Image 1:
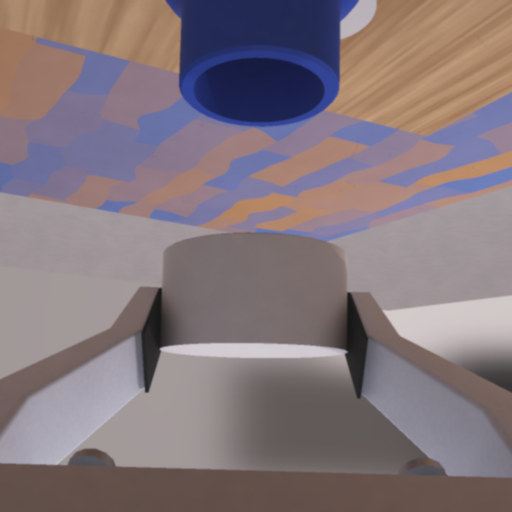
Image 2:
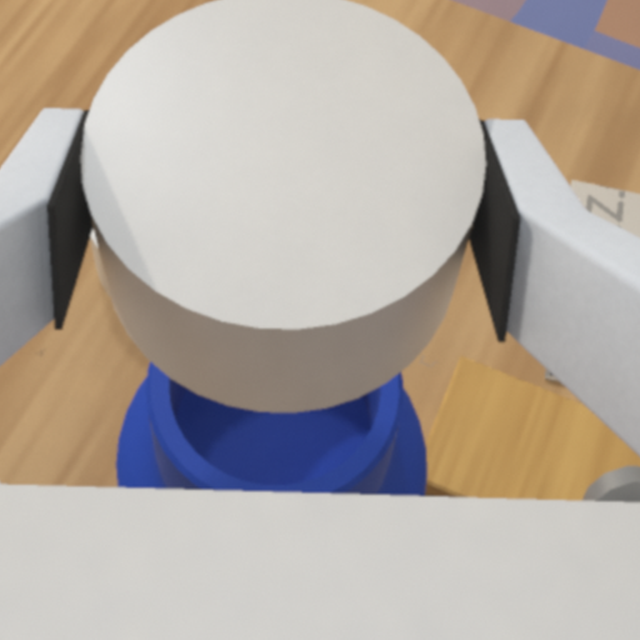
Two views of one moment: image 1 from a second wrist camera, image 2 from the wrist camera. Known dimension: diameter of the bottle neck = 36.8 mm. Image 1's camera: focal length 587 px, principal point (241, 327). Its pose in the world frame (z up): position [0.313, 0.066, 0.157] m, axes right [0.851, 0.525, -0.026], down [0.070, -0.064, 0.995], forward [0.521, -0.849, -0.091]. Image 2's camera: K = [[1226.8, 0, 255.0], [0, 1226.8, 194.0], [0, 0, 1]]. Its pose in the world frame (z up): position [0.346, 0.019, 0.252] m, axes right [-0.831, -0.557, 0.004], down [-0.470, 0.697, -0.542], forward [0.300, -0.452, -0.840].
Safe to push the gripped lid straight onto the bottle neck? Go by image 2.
Yes. It's lined up and straight, so guide it straight on.
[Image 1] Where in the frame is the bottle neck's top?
(258, 93)
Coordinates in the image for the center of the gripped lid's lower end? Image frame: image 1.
(254, 257)
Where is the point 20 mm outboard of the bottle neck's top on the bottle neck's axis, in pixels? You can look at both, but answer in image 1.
(256, 178)
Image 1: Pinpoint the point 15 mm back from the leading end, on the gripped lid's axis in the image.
(253, 323)
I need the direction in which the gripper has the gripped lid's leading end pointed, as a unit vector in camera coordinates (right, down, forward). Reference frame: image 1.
[0.02, -0.99, 0.12]
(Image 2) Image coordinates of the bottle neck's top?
(274, 382)
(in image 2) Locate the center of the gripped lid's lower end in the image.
(280, 247)
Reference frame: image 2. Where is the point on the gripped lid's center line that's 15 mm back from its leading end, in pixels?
(282, 178)
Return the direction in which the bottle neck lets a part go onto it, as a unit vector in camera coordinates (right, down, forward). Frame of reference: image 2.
[0.00, 0.54, 0.84]
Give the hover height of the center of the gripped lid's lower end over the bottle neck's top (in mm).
38.3
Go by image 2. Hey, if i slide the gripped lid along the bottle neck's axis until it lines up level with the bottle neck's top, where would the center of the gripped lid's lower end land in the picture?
(274, 383)
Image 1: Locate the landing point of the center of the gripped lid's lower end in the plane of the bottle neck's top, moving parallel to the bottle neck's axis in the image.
(258, 93)
